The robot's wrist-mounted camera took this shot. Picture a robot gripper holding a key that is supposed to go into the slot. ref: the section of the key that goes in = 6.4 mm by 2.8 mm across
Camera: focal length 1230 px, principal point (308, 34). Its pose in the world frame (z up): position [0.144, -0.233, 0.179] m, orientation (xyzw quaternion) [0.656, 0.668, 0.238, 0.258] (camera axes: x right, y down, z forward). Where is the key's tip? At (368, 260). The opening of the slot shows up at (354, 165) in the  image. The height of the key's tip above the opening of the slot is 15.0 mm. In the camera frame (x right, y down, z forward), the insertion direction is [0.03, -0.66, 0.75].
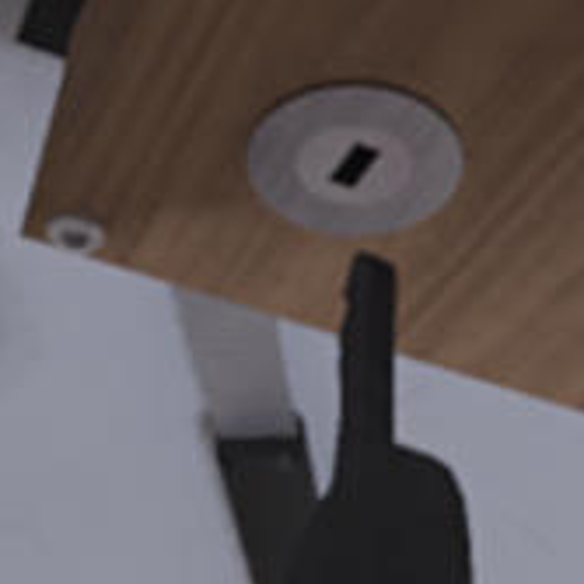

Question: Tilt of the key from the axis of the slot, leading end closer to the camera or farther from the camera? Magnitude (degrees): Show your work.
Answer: If it were straight, the key would be seen about 51° from end-on
It's seen about 46° from end-on
Its tail end leans 51 - 46 = 5° closer to the camera, so its leading end points farther from the camera
So: 5 degrees farther

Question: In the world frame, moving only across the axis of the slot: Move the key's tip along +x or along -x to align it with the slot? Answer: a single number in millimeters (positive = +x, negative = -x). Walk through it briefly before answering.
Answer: Move right ≈ -1.4 mm, along [-0.03, 1.00, 0.00]
Move farther from the camera ≈ 3.0 mm, along [1.00, 0.03, 0.00]
x: -1.4 × -0.03 + 3.0 × 1.0 = 3.0 mm
So: 3.0

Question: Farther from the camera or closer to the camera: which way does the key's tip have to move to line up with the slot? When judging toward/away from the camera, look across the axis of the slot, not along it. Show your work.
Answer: Leading end at (368, 260), slot at (354, 165)
Gap along the axis ≈ 15.0 mm
Pushed straight in, it lands at (367, 146)
Its miss has a component of 19.8 px closer to the camera
Scale that way ≈ 6.53 px/mm
Offset = 19.8 / 6.53 = 3.0 mm
So: Farther

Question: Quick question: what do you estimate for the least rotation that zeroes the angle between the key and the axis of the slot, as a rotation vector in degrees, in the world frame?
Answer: [-2, 6, 0]

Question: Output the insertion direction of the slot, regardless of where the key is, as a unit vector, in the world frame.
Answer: [0.00, 0.00, -1.00]
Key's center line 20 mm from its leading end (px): (362, 437)
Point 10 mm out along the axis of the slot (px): (353, 239)
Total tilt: 6 degrees
